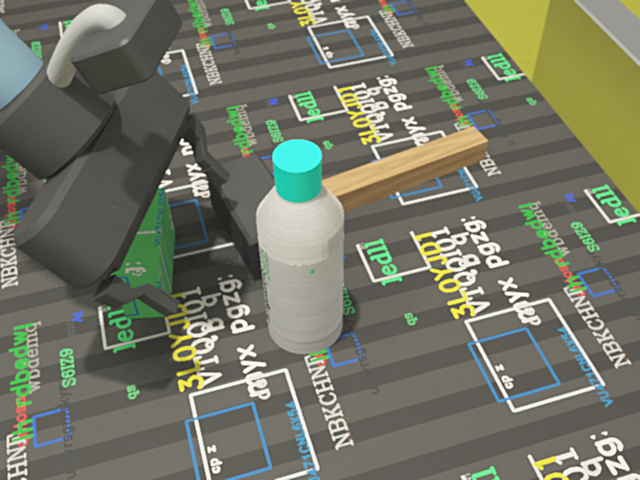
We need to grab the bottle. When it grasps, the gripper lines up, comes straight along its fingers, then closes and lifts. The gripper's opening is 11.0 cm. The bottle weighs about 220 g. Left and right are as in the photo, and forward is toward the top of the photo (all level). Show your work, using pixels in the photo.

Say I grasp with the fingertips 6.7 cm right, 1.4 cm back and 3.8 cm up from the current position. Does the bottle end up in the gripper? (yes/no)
Open fingertips: (276, 282) and (314, 157)
Their height above the table: 11.3 cm
Way in: clear.
The fingers overlap it by 2.5 cm from their tips.
Width at the pads: 5.3 cm
Once gripped, the pads press on it about 10° from head-on.
Weight: about 220 g
Center of mass: (302, 262)
The pads can hold that.
Answer: yes
